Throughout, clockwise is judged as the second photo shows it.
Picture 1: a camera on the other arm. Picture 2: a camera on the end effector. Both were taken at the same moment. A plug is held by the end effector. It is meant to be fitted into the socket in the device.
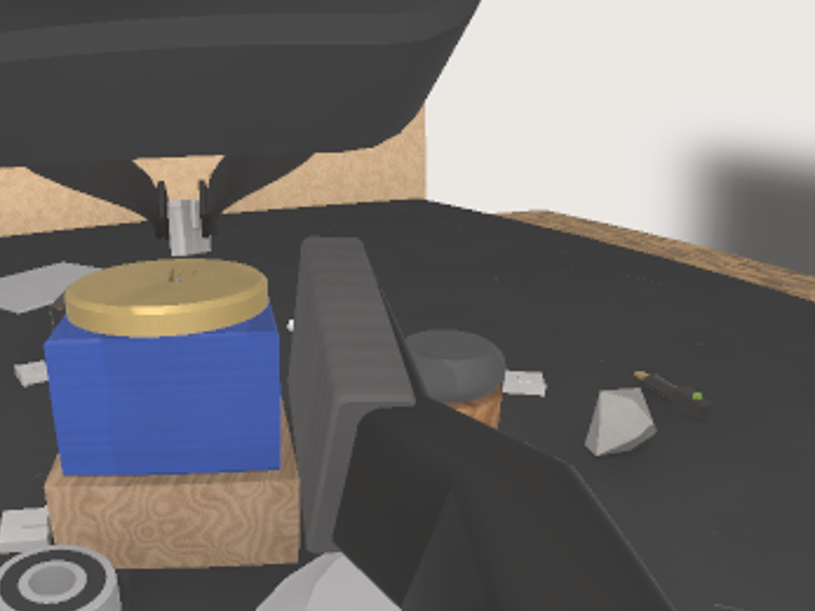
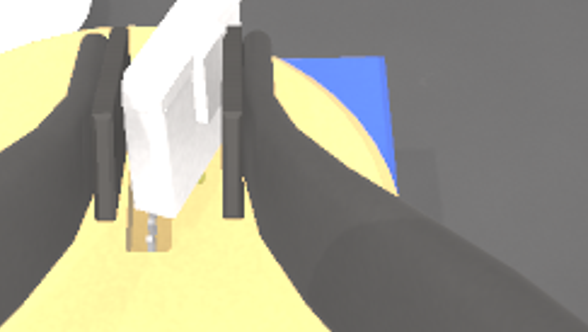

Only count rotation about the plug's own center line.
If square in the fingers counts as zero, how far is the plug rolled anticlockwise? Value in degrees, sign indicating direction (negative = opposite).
-23
